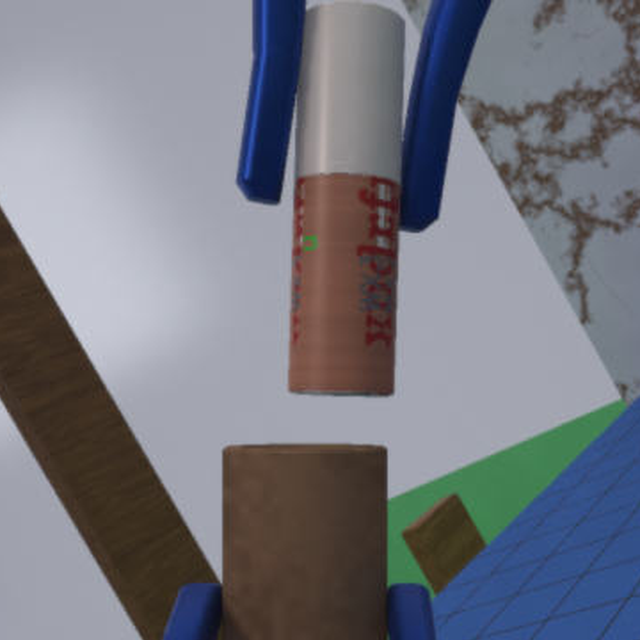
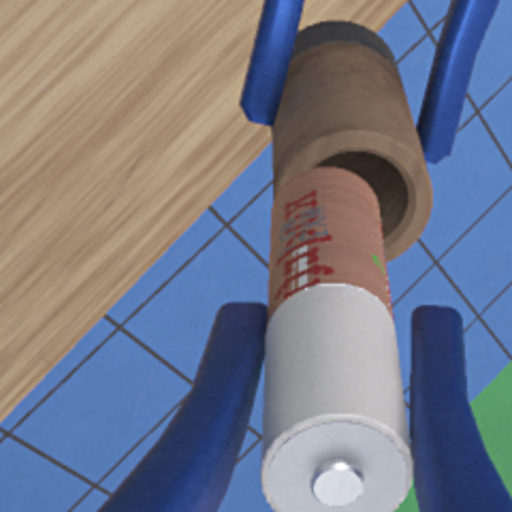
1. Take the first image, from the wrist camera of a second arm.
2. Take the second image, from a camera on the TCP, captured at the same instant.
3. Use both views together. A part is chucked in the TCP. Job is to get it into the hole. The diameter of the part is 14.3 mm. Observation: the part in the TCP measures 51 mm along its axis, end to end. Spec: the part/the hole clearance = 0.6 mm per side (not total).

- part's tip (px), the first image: (340, 395)
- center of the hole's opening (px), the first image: (305, 446)
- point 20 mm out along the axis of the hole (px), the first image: (304, 298)
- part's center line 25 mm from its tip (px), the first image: (346, 208)
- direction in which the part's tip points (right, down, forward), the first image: [-0.03, 1.00, 0.01]
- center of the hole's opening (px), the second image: (354, 203)
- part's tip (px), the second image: (325, 213)
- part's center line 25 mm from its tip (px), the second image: (330, 322)
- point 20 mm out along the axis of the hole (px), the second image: (366, 282)
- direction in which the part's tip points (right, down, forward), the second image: [-0.09, -0.41, 0.91]
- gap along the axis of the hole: 6.9 mm
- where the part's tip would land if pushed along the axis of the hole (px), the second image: (322, 188)
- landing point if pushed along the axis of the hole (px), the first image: (340, 446)
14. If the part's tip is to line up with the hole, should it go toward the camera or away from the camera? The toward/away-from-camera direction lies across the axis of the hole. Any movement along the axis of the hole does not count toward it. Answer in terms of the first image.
away
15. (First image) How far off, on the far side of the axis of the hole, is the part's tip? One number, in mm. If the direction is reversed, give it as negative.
-1.4
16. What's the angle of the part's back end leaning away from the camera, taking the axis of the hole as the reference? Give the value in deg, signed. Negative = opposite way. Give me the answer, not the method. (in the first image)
0
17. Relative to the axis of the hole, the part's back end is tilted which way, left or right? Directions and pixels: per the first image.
right
